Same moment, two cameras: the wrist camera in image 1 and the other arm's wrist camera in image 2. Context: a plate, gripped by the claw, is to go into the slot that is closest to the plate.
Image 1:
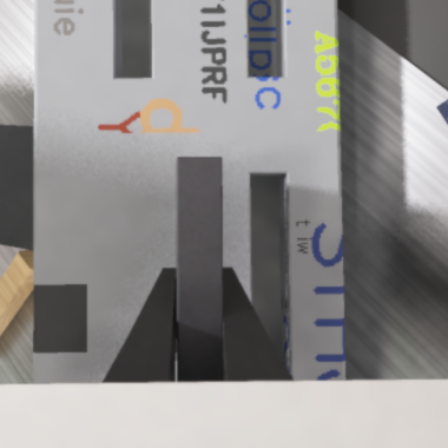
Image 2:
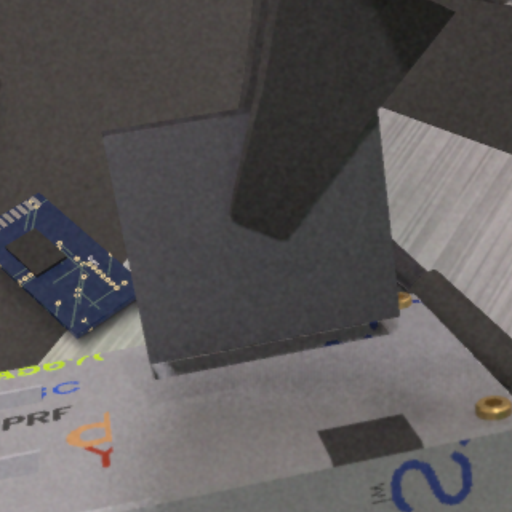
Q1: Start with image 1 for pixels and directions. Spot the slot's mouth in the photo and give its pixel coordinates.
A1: (270, 278)
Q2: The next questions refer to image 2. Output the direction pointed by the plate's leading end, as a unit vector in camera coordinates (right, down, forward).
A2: [0.13, 0.90, 0.41]
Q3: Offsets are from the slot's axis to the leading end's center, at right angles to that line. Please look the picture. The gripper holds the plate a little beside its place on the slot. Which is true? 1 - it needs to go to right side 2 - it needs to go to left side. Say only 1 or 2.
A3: 2
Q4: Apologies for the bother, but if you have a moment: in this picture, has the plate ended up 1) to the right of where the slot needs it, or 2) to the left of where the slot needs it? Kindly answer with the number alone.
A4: 1
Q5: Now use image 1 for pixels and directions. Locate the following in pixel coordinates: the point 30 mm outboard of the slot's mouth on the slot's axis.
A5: (289, 298)
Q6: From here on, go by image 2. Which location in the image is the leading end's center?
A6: (273, 335)
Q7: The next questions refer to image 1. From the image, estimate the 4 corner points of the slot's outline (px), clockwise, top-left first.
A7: (250, 173), (287, 172), (291, 385), (253, 386)
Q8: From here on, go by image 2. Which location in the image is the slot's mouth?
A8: (271, 348)
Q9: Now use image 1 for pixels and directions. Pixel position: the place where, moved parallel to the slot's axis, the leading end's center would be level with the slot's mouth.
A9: (193, 274)
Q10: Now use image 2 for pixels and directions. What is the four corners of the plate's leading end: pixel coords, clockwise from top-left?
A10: (147, 352), (390, 306), (400, 317), (149, 365)
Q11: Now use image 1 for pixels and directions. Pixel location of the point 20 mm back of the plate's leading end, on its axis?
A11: (196, 292)
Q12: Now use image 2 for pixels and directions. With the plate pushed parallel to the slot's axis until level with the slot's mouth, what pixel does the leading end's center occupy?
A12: (280, 381)
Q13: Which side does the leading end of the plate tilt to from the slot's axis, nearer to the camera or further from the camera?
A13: nearer
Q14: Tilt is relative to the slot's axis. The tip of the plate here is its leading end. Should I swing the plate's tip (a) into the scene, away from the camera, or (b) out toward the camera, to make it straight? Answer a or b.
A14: a
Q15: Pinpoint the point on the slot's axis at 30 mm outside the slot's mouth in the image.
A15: (248, 197)
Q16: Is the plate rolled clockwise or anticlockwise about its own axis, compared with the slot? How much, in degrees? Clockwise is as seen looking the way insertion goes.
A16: 0°
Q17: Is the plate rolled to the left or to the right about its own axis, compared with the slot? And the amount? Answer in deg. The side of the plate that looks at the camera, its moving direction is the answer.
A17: 0°
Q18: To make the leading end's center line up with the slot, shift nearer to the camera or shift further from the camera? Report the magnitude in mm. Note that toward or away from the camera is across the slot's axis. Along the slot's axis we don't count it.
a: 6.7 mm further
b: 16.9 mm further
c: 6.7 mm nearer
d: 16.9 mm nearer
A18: b
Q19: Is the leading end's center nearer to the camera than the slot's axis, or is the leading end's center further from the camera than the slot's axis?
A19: nearer
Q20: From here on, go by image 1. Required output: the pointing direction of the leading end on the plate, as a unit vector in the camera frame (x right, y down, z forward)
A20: [-0.06, 0.06, 1.00]
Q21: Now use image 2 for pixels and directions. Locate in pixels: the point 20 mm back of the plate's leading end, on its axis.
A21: (256, 224)
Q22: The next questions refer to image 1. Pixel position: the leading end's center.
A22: (192, 279)
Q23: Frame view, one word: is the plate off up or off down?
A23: up
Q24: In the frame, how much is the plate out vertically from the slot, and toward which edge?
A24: 1.0 mm, toward the top edge
